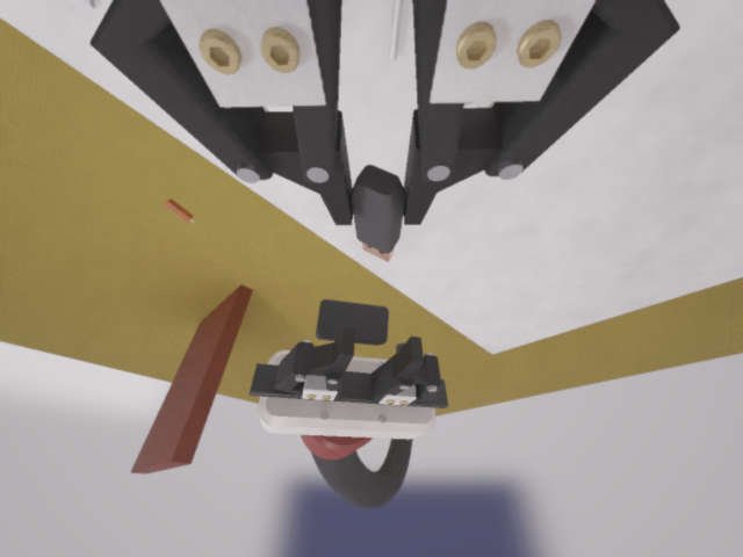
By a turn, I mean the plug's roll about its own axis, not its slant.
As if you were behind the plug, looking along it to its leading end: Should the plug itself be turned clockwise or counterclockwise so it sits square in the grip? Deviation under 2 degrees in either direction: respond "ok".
counterclockwise
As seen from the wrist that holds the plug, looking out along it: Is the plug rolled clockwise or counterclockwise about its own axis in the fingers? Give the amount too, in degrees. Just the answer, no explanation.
clockwise, 29 degrees
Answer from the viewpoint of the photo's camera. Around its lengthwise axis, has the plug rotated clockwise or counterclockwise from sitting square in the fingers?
clockwise
